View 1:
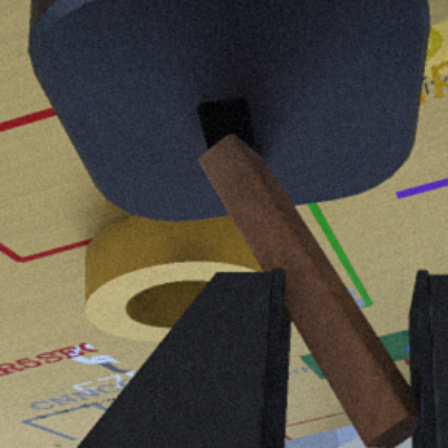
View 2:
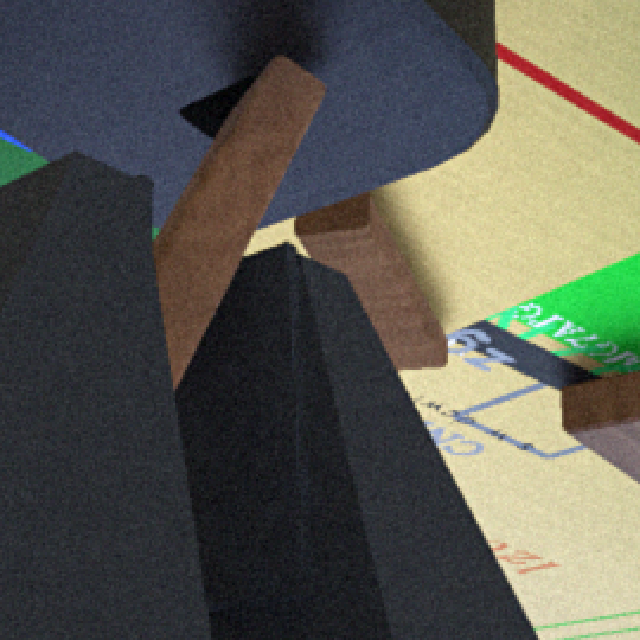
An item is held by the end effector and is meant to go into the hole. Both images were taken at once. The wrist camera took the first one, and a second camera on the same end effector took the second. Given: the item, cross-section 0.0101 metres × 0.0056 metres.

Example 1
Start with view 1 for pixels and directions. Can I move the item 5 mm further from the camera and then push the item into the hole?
Not yet. That move goes the wrong way. Swing the item's rear end 20.3° to the left and 2.3° further from the camera, pivoting on its tip. Turn it 23.0° clockwise, as seen from its rear end. Shift the item 5 mm nearer to the camera. Then guide it straight in.

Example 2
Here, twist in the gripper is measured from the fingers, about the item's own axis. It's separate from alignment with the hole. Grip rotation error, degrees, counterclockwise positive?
+23.4°

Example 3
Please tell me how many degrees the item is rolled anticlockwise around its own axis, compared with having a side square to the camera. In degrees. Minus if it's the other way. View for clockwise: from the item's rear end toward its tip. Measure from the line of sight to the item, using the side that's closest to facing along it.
12.4
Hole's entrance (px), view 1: (227, 127)
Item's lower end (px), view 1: (233, 161)
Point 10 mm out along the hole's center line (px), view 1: (235, 196)
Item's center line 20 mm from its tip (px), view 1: (309, 284)
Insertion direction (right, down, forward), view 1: [-0.17, -0.85, 0.49]
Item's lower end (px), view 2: (276, 104)
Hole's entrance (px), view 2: (236, 108)
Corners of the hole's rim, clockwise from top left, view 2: (173, 111), (258, 71), (300, 106), (215, 142)
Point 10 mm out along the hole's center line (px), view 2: (224, 197)
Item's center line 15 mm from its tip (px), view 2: (218, 207)
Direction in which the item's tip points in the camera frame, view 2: [0.38, -0.57, 0.73]
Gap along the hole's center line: 2 mm
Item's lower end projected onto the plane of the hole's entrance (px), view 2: (277, 90)
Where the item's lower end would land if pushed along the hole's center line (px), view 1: (232, 151)

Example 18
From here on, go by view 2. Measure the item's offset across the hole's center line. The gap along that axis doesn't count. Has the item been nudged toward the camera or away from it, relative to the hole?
Toward it

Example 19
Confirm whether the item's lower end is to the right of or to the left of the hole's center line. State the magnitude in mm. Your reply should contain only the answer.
Right, 4 mm
